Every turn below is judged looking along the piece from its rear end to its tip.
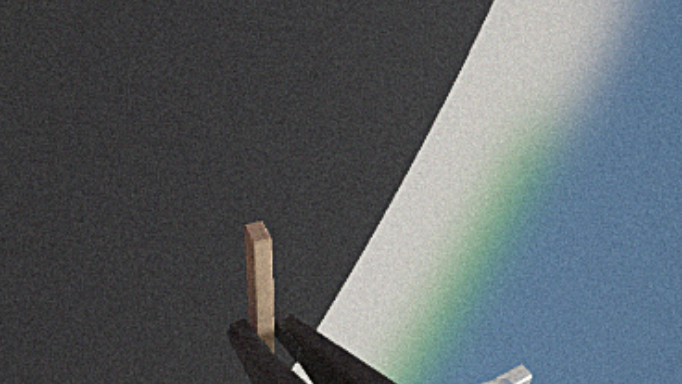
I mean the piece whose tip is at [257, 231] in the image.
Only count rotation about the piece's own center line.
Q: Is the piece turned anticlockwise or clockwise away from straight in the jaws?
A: Anticlockwise
